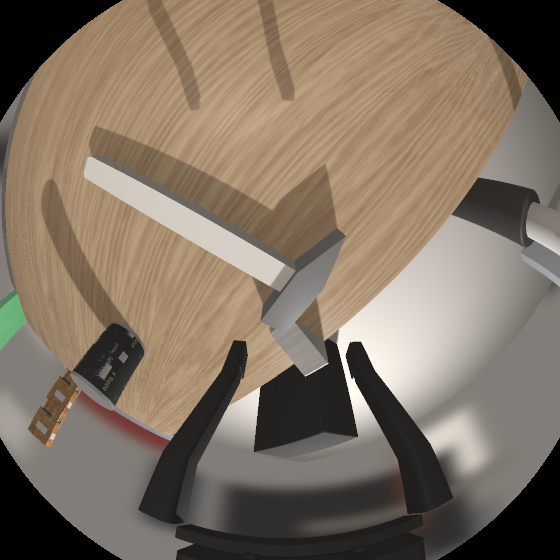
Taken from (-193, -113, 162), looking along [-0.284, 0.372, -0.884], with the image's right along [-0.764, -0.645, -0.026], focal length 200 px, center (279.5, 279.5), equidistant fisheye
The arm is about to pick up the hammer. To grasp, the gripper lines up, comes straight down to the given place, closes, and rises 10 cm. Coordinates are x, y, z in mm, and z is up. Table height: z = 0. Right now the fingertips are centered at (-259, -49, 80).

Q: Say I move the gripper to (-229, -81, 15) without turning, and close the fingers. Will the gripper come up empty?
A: Yes.

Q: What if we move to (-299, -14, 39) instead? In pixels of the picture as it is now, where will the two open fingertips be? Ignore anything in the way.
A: (267, 355) and (333, 355)

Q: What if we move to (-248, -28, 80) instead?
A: (215, 355) and (310, 360)

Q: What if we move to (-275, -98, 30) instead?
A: (313, 273) and (387, 276)

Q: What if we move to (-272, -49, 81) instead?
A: (263, 359) and (359, 358)
